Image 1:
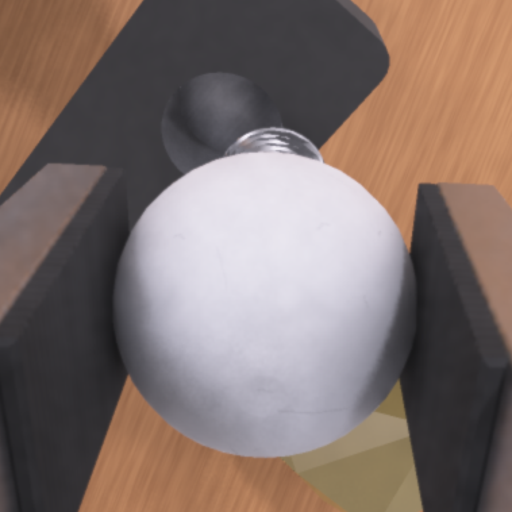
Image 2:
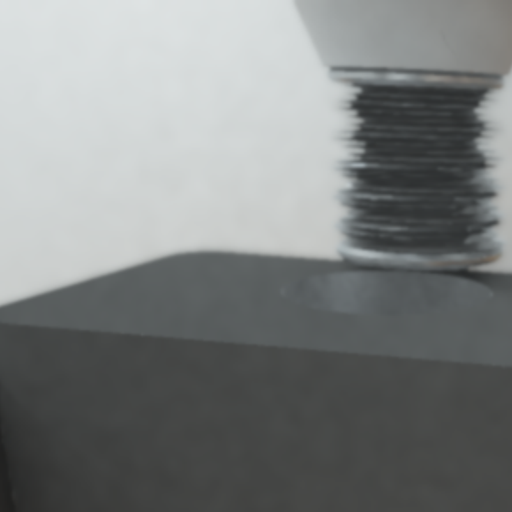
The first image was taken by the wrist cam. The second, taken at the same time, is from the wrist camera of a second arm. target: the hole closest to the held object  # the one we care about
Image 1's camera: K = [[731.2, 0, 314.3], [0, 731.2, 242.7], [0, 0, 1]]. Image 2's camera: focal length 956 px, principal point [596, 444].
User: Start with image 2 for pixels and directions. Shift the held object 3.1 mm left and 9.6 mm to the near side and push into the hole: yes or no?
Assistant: Yes. It's already straight, so go ahead.
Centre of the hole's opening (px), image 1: [222, 133]
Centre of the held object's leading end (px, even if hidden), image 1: [273, 177]
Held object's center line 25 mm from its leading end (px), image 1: [269, 252]
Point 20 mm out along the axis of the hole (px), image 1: [205, 182]
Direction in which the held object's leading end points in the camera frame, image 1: [-0.03, -0.45, 0.89]
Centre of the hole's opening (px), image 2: [388, 290]
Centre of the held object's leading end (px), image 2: [421, 256]
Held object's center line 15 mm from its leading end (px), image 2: [418, 94]
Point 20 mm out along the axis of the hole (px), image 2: [382, 47]
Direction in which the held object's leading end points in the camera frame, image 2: [-0.04, 0.94, 0.34]
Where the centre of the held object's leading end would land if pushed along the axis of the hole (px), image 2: [421, 270]
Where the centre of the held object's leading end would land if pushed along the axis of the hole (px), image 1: [274, 174]
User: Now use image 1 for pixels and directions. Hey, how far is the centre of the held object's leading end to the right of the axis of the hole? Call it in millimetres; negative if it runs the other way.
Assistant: 9.0
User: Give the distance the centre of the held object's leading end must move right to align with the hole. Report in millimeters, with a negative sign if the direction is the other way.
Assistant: -9.0
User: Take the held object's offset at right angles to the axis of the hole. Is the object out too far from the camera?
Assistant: Yes
